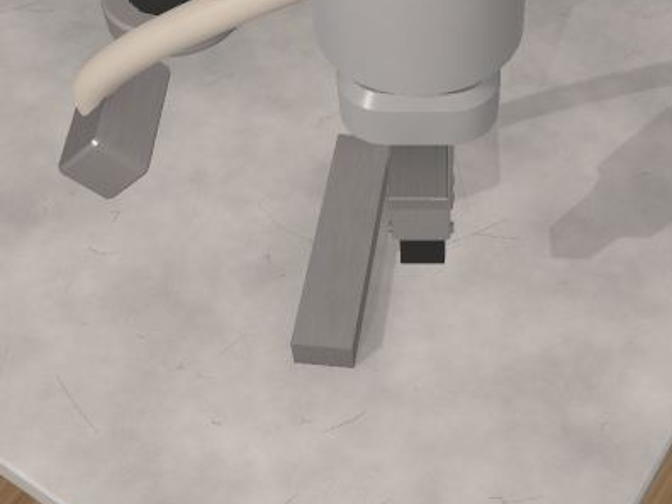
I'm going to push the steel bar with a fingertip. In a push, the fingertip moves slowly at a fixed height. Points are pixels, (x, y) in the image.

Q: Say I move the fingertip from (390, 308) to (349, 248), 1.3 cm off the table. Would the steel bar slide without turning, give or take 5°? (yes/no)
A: no
